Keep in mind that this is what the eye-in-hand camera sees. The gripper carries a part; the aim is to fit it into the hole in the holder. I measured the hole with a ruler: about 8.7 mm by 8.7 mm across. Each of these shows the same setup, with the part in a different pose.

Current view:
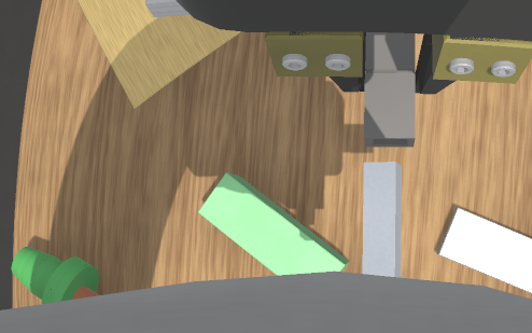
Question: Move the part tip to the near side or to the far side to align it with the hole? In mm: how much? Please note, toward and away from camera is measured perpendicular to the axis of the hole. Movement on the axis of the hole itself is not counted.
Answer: Far side, 0.3 mm

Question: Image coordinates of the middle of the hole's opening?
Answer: [389, 142]

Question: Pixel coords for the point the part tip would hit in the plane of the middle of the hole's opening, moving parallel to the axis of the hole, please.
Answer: [383, 142]

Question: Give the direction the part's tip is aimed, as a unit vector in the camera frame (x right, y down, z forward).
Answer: [0.01, -1.00, 0.00]

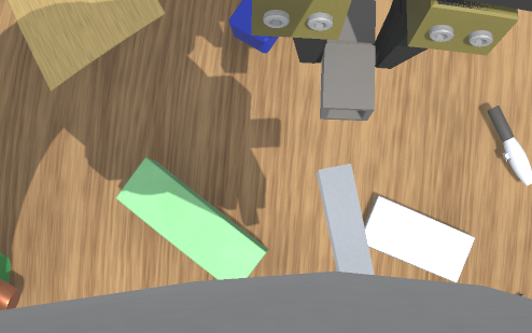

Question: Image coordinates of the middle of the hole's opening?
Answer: [346, 114]

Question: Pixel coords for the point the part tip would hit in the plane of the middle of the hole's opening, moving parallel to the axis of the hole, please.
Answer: [334, 114]

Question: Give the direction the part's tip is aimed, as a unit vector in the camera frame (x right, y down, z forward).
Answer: [-0.20, -0.98, -0.05]

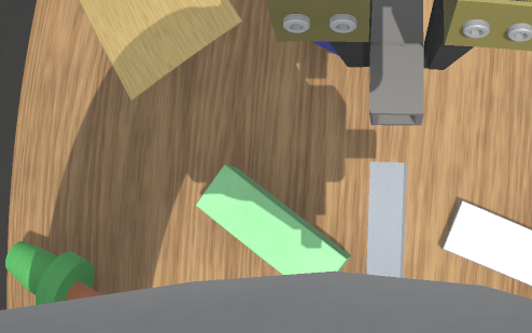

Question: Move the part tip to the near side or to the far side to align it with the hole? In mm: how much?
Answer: Near side, 3.6 mm

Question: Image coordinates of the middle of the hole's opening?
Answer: [396, 119]

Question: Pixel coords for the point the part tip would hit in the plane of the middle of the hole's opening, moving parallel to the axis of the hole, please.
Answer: [389, 122]

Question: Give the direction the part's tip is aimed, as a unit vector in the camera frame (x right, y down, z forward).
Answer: [0.03, -1.00, -0.09]

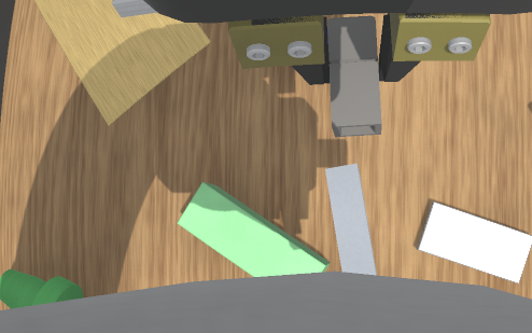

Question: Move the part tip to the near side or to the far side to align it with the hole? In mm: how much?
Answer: Far side, 0.7 mm

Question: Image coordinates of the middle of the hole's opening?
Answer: [357, 130]

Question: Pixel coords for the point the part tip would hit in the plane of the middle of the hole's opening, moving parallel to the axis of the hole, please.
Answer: [340, 131]

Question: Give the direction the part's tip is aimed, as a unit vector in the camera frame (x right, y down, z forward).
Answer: [-0.17, -0.99, 0.03]

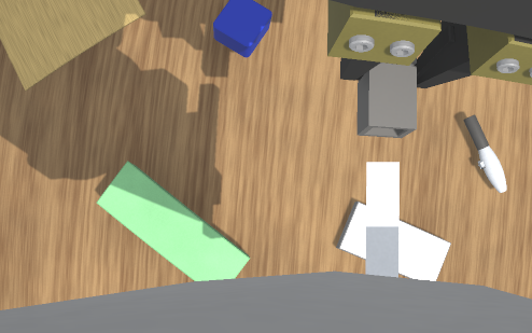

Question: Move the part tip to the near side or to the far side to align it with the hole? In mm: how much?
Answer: Far side, 2.9 mm

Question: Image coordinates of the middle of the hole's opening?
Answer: [385, 132]

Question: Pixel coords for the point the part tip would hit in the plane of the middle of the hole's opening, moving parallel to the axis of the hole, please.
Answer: [383, 129]

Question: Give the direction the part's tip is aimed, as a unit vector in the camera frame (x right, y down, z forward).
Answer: [0.01, -1.00, 0.00]

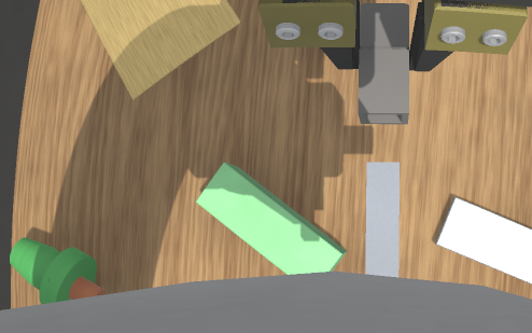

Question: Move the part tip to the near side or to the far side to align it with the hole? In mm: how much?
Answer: 0.0 mm

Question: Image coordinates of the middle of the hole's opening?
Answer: [383, 118]

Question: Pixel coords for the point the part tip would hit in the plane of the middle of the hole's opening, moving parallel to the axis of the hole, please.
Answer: [383, 118]

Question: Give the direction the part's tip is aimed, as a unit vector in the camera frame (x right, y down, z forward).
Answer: [0.01, -1.00, 0.00]

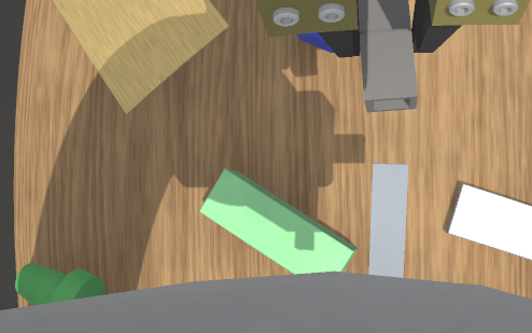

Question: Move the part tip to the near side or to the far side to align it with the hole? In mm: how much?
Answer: Far side, 3.3 mm

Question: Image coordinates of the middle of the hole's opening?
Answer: [391, 104]

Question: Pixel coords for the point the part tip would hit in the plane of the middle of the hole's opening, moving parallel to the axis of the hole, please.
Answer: [385, 101]

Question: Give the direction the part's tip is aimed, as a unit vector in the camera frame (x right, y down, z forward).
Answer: [0.04, -0.98, -0.18]

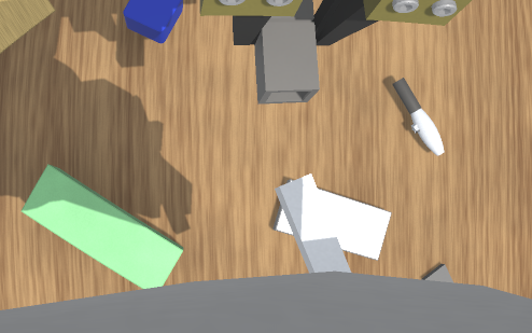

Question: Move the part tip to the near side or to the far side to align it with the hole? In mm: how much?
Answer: Near side, 2.4 mm

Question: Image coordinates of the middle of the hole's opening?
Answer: [287, 96]

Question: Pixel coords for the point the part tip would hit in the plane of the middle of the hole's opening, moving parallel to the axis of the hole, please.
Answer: [285, 99]

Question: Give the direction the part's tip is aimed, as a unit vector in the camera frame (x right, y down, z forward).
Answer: [-0.36, -0.92, -0.17]
